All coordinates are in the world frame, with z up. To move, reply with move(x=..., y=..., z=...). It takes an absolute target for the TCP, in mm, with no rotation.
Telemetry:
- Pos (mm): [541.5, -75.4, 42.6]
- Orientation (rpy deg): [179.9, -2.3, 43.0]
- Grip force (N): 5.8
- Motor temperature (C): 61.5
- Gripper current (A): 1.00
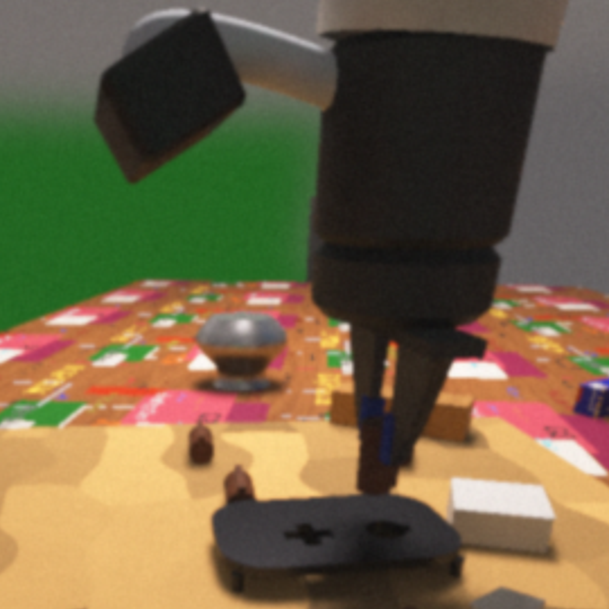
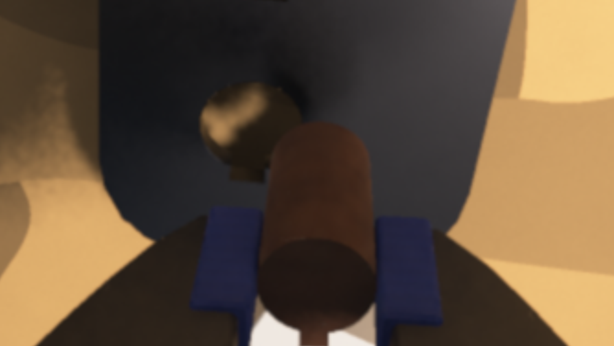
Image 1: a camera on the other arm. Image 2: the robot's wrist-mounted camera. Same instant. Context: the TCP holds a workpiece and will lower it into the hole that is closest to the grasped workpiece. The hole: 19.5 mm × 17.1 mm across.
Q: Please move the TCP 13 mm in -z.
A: move(x=541.5, y=-75.4, z=29.6)
